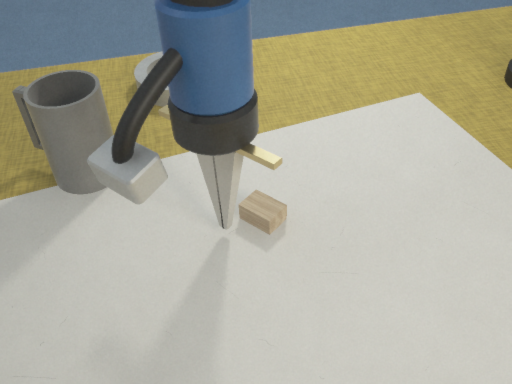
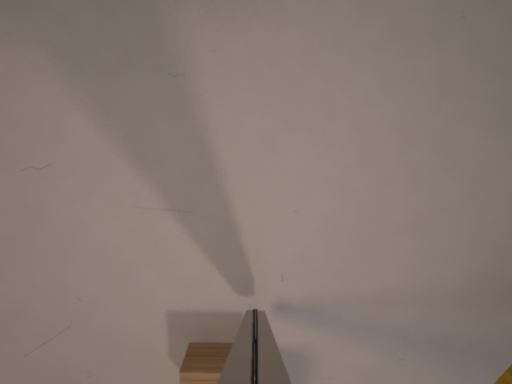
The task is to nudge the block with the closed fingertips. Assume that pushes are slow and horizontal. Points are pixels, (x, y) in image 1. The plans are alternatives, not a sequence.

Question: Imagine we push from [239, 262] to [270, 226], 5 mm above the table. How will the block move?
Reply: It slides, and turns counterclockwise by about 15° (seen from above).

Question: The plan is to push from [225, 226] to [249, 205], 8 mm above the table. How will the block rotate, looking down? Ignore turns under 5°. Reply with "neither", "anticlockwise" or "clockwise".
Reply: clockwise

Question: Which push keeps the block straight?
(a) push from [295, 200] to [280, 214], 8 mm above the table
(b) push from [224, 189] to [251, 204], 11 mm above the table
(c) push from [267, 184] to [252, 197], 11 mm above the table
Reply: (b)

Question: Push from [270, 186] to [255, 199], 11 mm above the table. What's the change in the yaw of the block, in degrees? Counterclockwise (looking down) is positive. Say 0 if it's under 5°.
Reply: 18

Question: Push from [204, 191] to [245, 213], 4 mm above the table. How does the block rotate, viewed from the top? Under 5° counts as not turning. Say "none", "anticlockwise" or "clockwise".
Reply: anticlockwise

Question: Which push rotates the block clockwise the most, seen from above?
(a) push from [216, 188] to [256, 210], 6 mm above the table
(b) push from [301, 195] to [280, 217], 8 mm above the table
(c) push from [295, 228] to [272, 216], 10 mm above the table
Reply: (b)

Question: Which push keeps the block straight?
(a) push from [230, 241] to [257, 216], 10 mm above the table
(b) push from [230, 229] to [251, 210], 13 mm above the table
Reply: (a)
